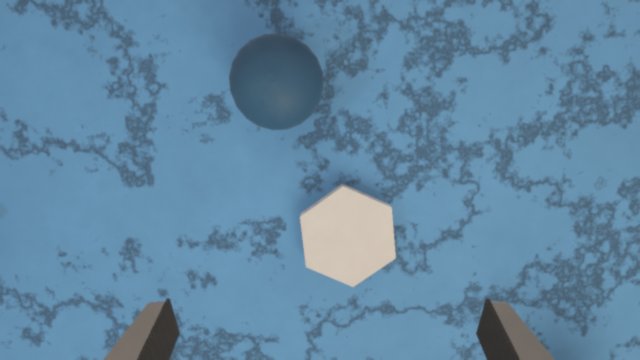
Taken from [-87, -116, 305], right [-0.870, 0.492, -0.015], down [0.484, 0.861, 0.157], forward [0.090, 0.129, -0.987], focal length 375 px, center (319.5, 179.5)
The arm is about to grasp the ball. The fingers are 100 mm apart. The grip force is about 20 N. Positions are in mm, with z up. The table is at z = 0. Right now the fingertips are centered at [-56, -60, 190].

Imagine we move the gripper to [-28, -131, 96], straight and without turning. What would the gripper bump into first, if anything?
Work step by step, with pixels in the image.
Path of the gripper's tip: [326, 316] to [220, 148]
Height above the table: 190 mm to 96 mm
Nothing is in the way.
Answer: Nothing

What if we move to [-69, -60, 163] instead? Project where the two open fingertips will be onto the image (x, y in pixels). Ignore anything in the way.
[229, 266] and [481, 266]

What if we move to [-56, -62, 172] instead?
[193, 286] and [458, 286]

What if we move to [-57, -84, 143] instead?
[189, 217] and [414, 216]
